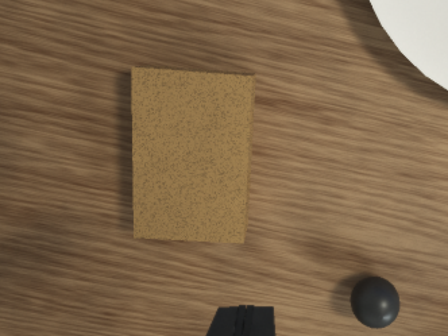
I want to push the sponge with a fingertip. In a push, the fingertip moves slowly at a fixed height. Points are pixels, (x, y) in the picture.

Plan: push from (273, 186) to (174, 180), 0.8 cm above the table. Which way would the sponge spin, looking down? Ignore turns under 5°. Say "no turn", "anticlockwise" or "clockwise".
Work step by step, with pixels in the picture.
In the picture, it goes mostly left.
The center of mass is at (195, 154). Projected to the push's height, it's at (198, 151).
The push's line passes below the center of mass.
Pushing left, below the center of mass, turns it clockwise.
Answer: clockwise
